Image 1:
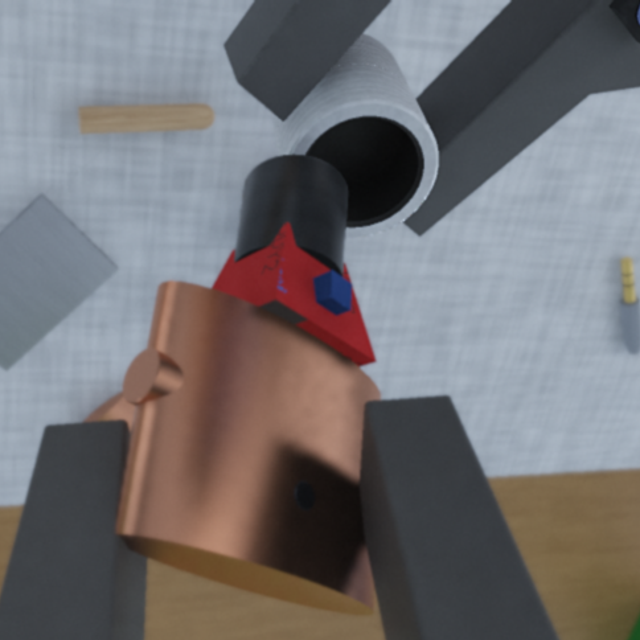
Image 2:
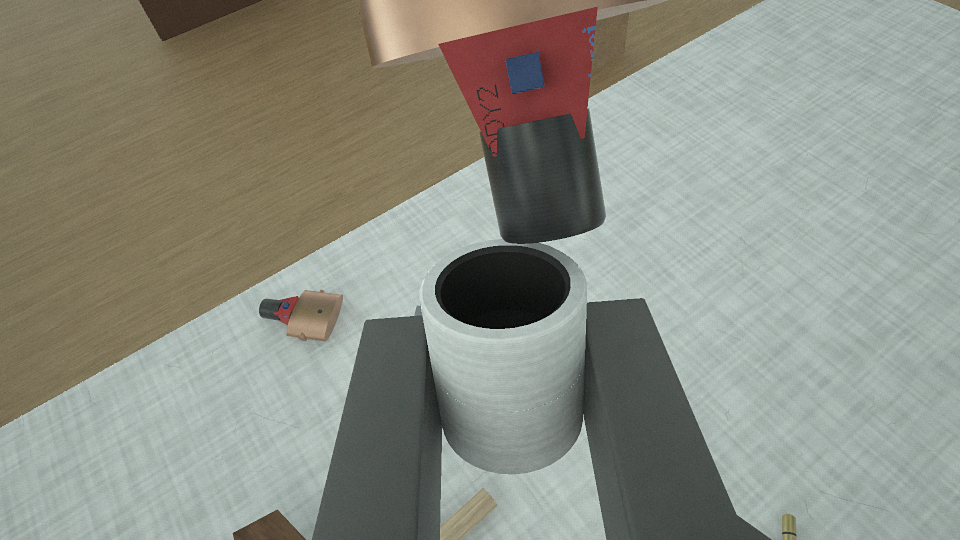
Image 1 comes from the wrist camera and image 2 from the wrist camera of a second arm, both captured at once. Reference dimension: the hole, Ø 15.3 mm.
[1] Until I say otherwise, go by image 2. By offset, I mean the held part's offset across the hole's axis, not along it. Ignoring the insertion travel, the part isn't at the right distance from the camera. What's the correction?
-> Bring it closer to the camera.
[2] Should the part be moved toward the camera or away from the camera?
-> toward the camera
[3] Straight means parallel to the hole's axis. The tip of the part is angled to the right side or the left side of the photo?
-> It is angled to the right side.
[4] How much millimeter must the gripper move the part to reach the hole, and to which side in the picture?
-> 6.6 mm to the left
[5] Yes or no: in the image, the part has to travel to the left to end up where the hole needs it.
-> Yes
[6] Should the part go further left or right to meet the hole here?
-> left
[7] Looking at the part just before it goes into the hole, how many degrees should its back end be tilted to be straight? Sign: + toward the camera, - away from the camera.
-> +21°
